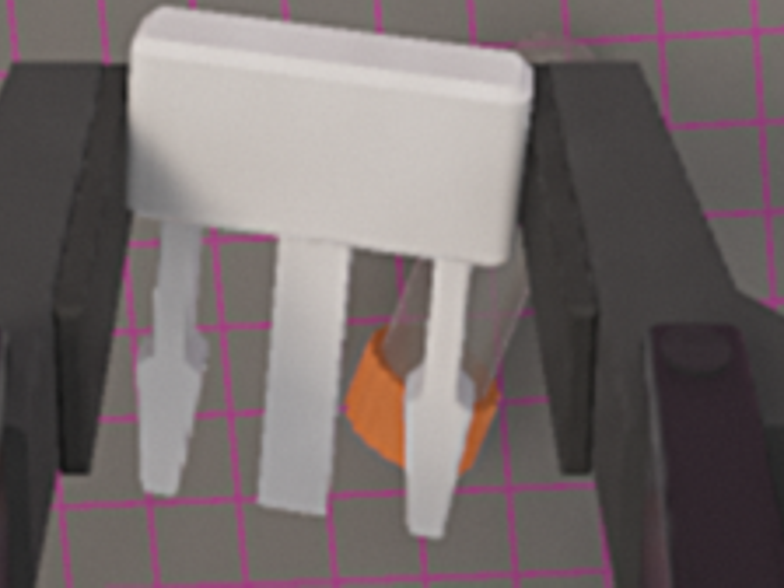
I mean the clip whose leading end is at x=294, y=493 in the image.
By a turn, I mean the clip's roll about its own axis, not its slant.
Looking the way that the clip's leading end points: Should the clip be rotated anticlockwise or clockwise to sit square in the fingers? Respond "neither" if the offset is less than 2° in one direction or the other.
anticlockwise
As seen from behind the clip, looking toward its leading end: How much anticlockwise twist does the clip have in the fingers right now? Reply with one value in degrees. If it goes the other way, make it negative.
-7
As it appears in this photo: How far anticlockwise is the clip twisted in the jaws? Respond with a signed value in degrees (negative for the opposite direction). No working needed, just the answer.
-7
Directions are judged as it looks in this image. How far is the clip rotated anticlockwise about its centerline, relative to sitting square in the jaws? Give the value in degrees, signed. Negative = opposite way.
-7
